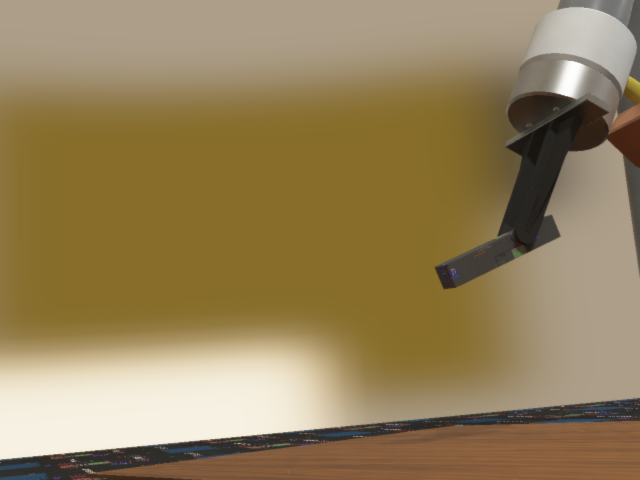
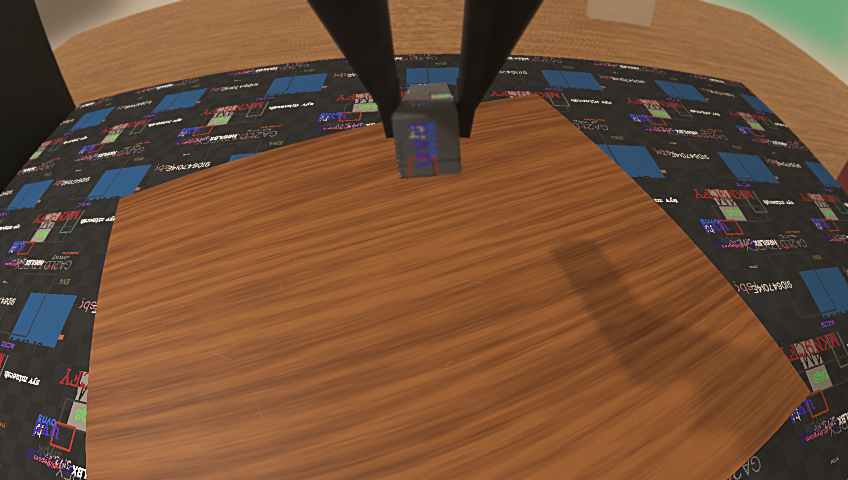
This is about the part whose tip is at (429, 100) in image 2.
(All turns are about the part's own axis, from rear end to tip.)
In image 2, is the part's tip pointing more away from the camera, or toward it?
Away
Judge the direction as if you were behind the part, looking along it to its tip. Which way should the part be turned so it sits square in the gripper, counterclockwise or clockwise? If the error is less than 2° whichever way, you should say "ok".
Clockwise
